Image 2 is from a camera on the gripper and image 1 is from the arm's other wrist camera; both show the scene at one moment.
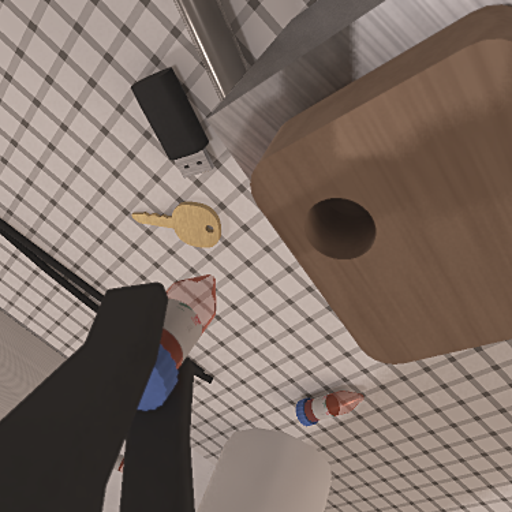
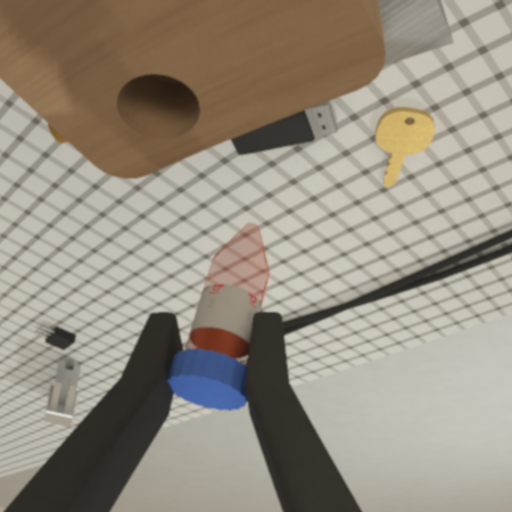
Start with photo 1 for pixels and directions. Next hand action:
Tilt the held component's tail end 4° to the right and 8° further from the camera, pivoting on its tip. Shift the held component 21.2 mm to the right and 28.6 mm nearer to the camera. Then slide it straight in.
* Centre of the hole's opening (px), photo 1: (339, 230)
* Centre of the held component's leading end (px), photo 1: (210, 279)
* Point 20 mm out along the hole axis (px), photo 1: (317, 291)
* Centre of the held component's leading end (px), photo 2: (252, 227)
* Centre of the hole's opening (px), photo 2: (158, 107)
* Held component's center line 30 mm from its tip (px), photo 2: (217, 350)
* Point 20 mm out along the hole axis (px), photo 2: (135, 189)
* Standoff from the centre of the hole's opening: 1.4 mm
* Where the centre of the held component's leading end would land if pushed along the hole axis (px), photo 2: (253, 222)
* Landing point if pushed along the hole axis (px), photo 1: (212, 276)
